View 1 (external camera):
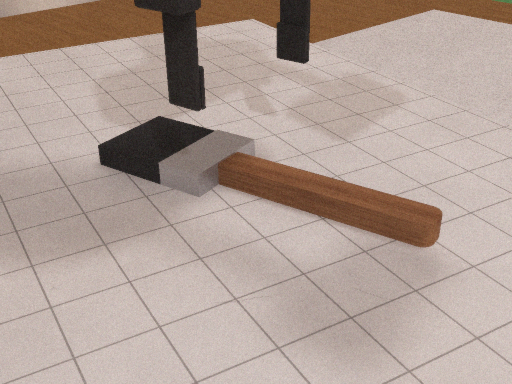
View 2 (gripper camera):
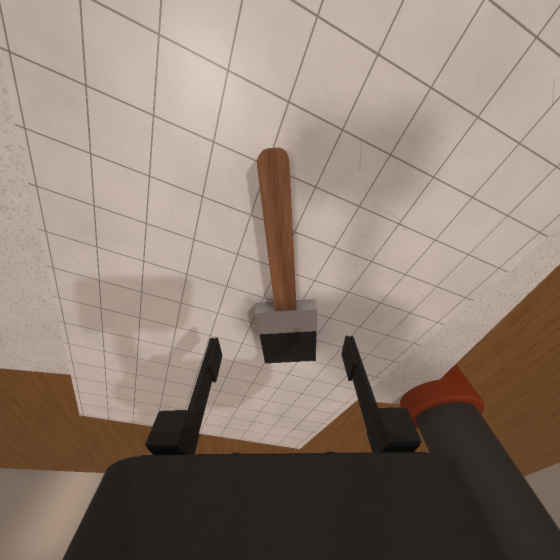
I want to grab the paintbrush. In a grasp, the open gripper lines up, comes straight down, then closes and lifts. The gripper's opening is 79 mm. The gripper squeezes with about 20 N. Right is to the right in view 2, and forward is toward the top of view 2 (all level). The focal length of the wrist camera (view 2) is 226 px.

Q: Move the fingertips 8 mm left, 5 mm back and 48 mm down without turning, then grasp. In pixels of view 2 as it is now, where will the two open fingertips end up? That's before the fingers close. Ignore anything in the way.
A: (224, 303) and (319, 302)

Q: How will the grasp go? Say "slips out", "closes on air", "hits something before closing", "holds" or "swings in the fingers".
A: holds
